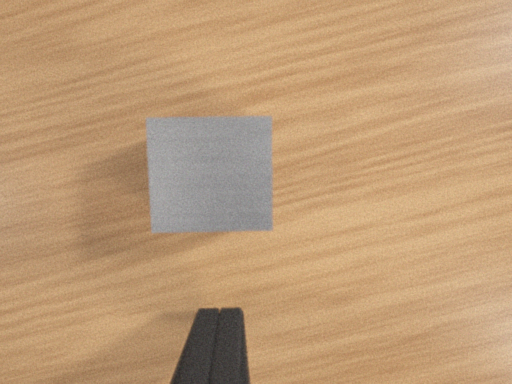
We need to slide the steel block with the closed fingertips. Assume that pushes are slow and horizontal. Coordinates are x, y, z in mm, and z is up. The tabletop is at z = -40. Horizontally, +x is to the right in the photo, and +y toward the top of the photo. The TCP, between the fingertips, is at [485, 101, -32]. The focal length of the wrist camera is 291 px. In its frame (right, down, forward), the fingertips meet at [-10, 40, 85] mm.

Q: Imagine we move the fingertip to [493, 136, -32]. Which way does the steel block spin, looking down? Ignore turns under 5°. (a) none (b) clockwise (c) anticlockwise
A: c

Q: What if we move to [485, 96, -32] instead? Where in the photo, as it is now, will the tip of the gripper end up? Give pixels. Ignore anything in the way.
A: [221, 344]
